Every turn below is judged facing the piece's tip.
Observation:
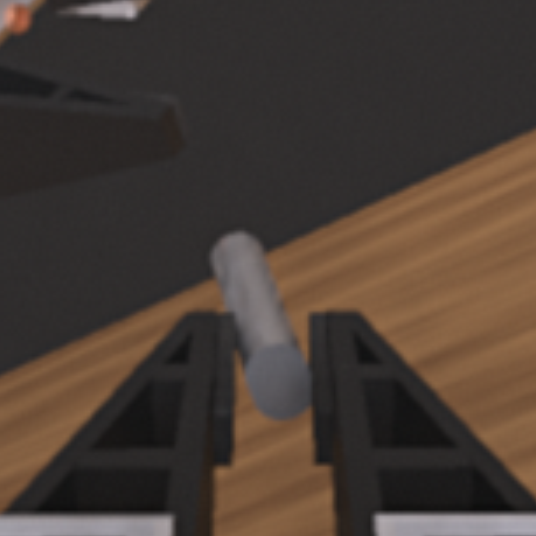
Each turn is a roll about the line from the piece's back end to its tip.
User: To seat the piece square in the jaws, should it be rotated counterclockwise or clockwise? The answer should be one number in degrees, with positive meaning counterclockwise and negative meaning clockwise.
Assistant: 18

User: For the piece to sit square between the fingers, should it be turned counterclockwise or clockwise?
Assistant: Counterclockwise
